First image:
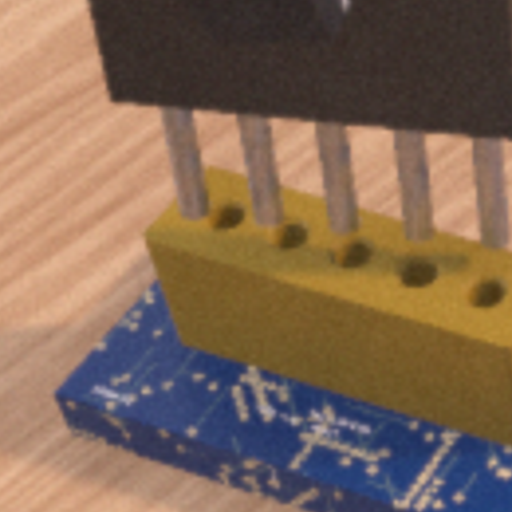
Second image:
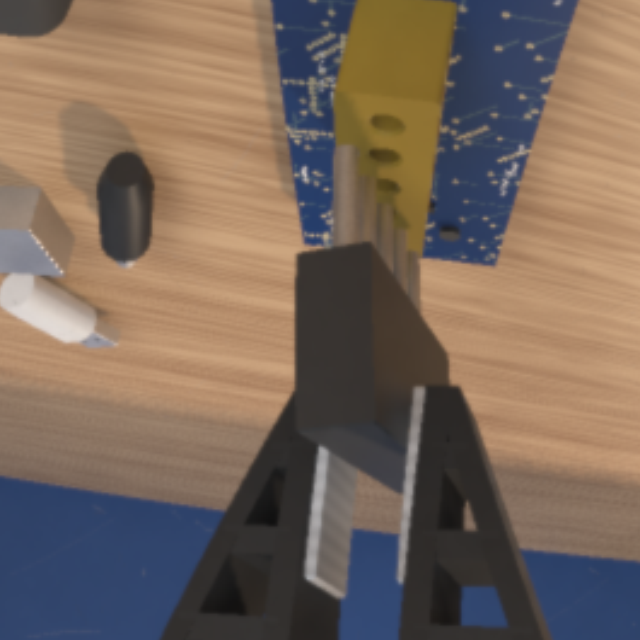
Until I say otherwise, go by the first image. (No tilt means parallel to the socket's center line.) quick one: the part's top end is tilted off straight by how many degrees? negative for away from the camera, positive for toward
-6.8°
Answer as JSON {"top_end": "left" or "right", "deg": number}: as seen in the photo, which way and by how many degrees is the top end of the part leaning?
{"top_end": "right", "deg": 5.4}
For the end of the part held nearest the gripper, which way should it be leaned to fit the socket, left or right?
left
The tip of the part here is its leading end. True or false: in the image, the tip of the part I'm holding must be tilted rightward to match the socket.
True
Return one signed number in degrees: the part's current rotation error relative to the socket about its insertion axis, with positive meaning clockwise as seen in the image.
-16.0
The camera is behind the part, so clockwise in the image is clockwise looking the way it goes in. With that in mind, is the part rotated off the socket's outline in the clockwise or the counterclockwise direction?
It's rotated off in the counterclockwise direction.
